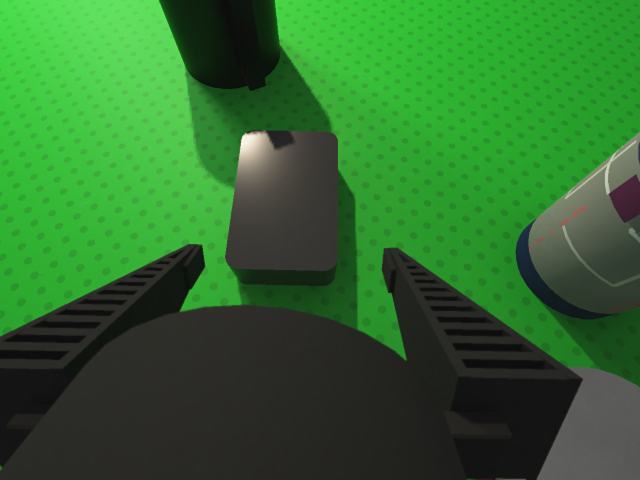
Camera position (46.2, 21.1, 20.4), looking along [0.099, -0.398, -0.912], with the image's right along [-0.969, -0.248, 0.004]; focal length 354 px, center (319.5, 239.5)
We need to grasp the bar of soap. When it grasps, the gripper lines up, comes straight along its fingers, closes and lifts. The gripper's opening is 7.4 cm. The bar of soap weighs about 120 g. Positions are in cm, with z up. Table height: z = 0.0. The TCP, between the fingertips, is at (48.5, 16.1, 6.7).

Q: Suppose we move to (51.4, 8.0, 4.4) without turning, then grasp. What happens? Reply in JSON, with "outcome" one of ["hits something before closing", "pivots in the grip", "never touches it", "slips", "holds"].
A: {"outcome": "never touches it"}

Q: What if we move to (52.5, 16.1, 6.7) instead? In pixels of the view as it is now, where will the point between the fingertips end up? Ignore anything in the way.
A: (202, 235)

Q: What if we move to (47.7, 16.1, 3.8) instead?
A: (313, 283)

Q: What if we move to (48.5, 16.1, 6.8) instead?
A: (293, 256)

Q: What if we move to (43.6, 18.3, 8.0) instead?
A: (411, 334)
